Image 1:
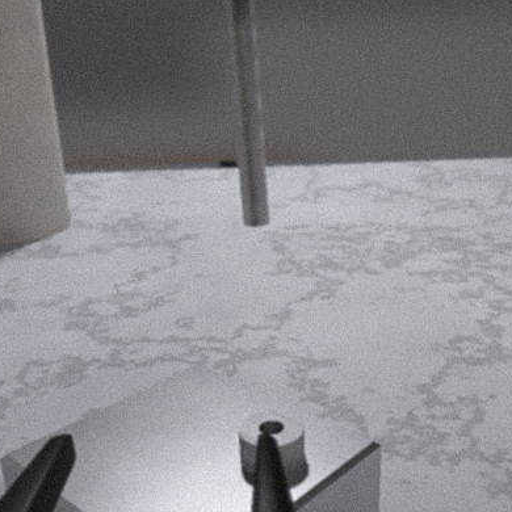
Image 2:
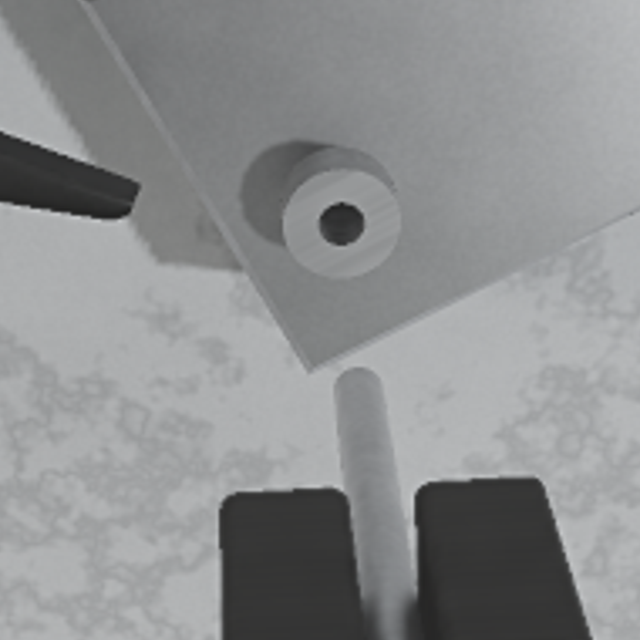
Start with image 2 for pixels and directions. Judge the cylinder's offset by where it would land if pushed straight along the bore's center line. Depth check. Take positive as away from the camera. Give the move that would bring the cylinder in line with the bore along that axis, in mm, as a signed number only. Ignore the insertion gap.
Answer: +2
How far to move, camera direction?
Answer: 2 mm away from the camera.
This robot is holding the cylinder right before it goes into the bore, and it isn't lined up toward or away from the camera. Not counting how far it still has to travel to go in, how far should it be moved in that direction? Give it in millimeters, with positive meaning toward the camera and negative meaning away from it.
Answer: -2 mm
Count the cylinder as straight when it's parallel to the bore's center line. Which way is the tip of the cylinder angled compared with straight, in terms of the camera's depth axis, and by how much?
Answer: Away from the camera, 3°
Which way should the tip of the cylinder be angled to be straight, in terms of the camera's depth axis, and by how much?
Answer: Toward the camera, 3°
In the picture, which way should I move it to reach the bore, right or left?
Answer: right
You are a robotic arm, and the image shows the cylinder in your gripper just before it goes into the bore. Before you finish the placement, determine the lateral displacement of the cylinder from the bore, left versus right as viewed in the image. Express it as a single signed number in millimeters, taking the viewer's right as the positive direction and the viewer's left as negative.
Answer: -1 mm
